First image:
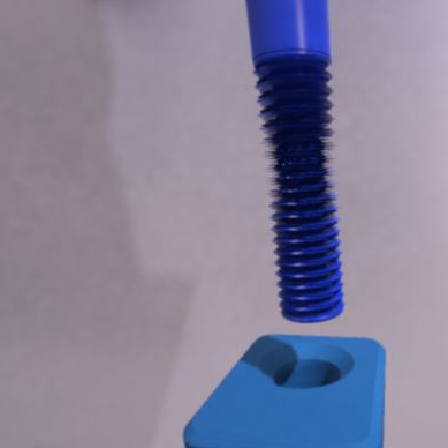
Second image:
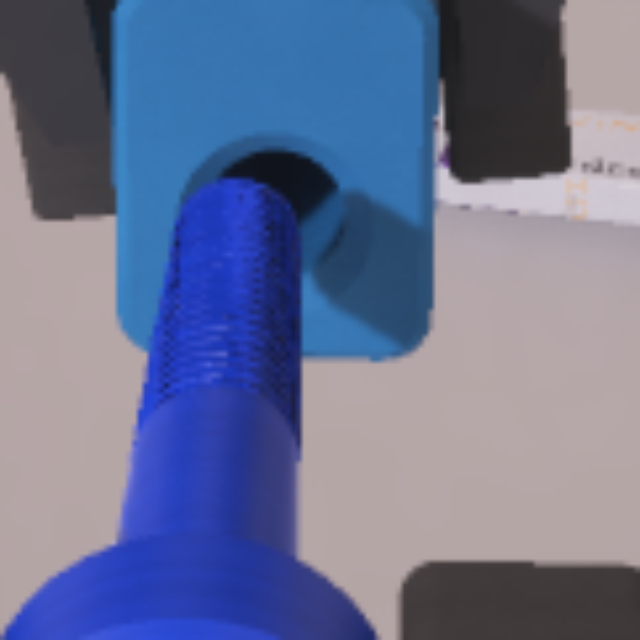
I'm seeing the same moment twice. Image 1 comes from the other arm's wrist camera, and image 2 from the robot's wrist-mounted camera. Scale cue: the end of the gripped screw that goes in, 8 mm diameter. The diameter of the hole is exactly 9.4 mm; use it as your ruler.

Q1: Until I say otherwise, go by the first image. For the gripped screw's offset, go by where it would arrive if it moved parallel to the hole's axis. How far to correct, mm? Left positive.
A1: 1.1 mm
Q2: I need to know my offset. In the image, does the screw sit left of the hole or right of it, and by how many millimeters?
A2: Right of it, 1.1 mm
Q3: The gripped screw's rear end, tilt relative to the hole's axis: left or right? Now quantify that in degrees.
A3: Left, 2°
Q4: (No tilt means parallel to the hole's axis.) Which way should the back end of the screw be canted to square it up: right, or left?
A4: It should be canted right.
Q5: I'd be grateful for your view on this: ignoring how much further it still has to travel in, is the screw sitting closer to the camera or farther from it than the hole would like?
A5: closer
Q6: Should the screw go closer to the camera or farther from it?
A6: Farther
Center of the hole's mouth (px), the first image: (306, 363)
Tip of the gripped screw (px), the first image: (312, 311)
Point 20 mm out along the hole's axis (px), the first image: (298, 214)
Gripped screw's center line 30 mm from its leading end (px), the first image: (288, 19)
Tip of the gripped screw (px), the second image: (237, 236)
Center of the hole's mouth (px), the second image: (274, 226)
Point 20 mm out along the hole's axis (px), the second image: (256, 369)
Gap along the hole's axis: 8.7 mm
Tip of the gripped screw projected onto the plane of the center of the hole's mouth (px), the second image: (246, 183)
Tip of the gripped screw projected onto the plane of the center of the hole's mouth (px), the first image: (315, 374)
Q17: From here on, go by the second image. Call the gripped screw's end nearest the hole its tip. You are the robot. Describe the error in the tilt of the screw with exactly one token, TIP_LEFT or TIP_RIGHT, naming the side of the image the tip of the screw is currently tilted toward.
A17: TIP_LEFT
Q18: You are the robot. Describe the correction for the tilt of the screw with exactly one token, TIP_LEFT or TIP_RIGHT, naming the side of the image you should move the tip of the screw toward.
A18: TIP_RIGHT
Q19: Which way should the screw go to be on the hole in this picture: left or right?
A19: right
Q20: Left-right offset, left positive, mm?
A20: 2.3 mm
